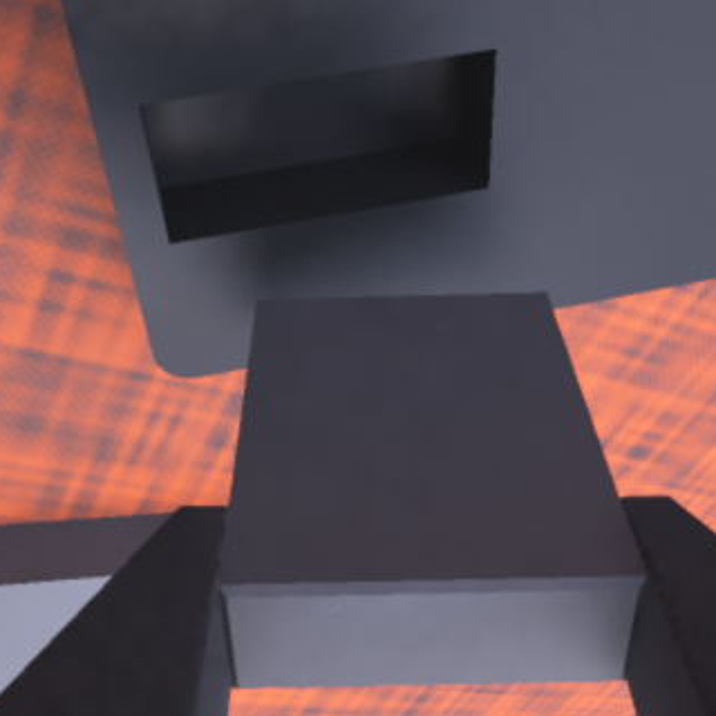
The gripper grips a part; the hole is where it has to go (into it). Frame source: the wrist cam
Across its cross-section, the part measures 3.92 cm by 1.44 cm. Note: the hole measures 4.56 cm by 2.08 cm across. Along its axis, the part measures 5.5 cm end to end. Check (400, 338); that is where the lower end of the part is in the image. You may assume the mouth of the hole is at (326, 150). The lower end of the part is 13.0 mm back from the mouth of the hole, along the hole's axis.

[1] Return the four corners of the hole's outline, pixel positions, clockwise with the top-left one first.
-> (138, 105), (496, 48), (489, 188), (169, 244)
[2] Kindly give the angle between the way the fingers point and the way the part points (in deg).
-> 0.0 degrees
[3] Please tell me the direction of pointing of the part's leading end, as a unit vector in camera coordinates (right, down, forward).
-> [0.00, -0.57, 0.82]
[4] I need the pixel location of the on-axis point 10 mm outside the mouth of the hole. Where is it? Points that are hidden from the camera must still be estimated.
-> (343, 190)
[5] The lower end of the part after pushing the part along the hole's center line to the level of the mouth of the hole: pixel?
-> (378, 282)
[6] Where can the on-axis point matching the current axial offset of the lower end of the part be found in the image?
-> (348, 203)
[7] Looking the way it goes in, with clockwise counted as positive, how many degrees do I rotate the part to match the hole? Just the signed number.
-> -2.8
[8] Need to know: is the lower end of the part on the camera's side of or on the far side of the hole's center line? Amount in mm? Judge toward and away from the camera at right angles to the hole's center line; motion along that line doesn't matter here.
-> far side, 24 mm
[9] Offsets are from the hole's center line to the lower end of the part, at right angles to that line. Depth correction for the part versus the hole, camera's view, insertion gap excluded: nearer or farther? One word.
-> nearer
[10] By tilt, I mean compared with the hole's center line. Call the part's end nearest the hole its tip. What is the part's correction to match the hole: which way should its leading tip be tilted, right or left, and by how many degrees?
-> Left, 8.4 degrees
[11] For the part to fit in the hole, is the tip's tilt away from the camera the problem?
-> Yes
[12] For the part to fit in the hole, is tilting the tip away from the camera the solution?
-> No
